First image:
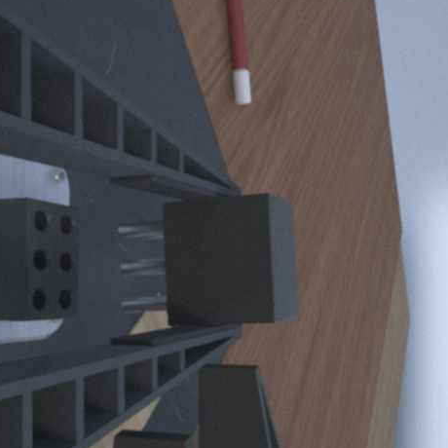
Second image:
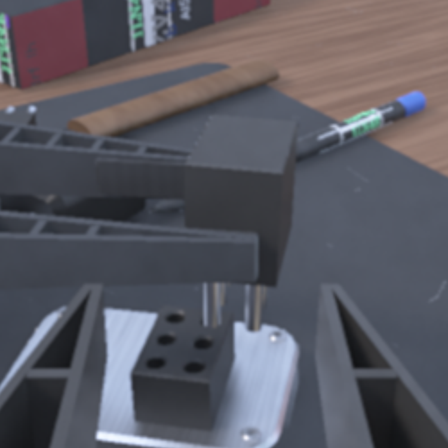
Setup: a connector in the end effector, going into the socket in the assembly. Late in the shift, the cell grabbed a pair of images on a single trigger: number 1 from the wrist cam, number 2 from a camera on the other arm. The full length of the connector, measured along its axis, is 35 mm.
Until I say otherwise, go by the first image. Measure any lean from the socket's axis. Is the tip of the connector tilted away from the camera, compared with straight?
No

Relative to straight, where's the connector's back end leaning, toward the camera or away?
It's leaning away from the camera.

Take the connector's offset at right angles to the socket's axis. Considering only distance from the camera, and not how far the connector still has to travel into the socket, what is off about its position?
It is too far from the camera

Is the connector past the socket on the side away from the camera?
Yes

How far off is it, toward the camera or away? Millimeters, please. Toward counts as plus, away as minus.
-12 mm

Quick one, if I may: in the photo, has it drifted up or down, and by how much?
Down, 2 mm

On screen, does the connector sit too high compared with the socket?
No

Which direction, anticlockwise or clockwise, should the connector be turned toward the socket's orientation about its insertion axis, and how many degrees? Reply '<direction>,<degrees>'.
clockwise,2

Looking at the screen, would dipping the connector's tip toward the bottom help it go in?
No

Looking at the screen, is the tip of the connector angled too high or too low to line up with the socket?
Too low

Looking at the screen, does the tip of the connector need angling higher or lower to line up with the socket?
Higher
